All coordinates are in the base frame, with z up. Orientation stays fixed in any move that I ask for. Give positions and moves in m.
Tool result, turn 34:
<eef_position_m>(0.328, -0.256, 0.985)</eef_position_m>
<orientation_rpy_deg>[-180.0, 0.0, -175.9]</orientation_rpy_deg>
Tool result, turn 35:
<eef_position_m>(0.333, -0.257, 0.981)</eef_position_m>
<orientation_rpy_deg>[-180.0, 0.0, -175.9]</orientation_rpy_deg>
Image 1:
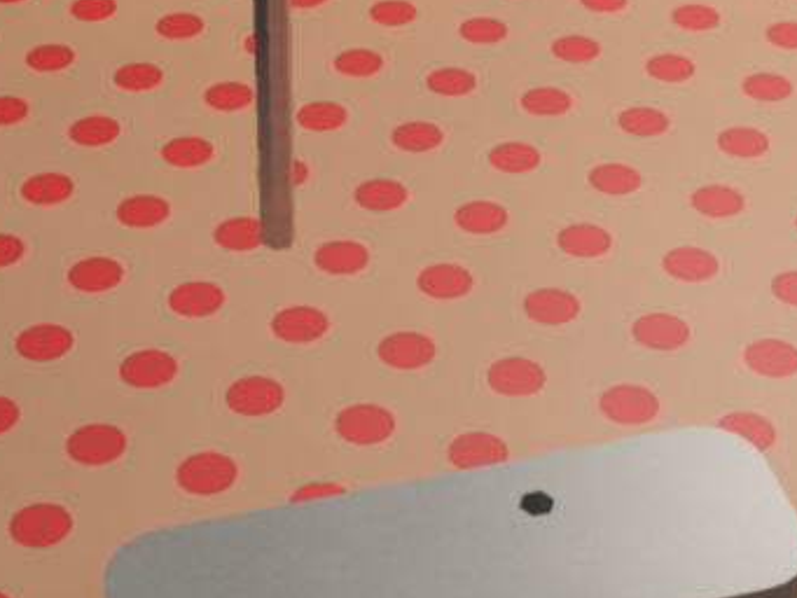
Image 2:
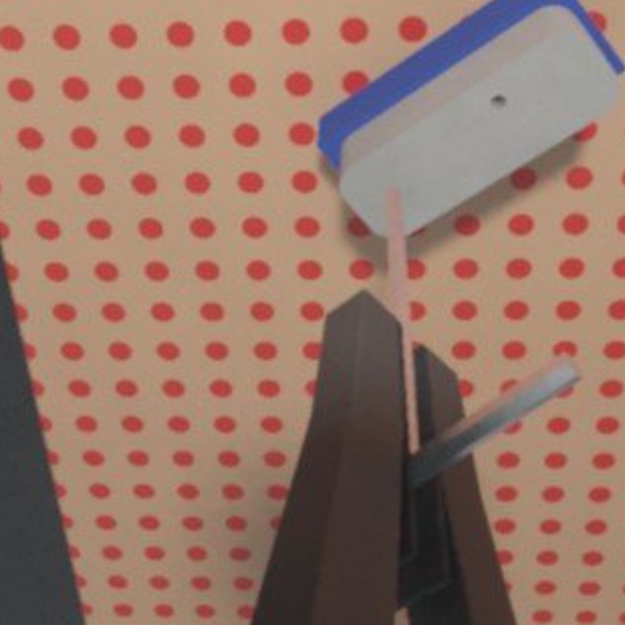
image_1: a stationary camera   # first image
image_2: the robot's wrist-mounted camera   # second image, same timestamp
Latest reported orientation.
[-180.0, 0.0, -175.9]

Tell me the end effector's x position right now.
0.333

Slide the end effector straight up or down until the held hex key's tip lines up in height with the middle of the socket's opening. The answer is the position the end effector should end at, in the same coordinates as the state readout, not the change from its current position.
(0.333, -0.257, 0.946)
